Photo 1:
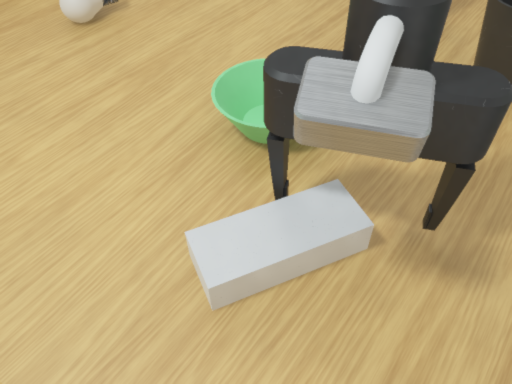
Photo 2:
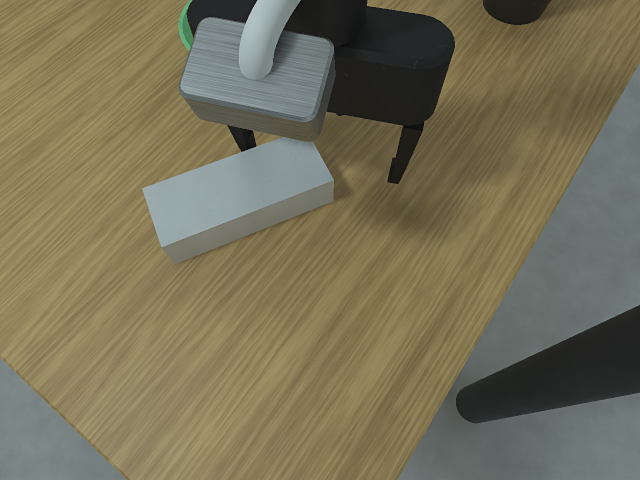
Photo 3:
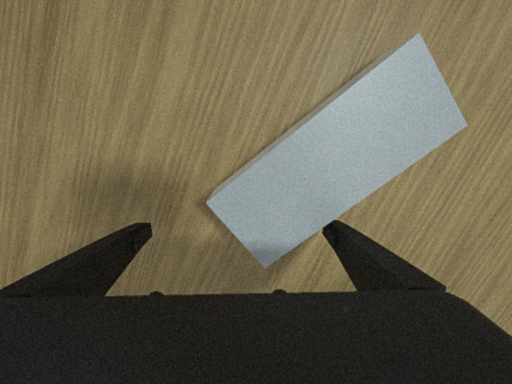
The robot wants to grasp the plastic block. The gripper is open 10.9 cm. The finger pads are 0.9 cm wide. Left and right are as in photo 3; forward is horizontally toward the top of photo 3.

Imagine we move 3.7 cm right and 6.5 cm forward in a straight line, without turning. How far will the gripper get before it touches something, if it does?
About 1.0 cm
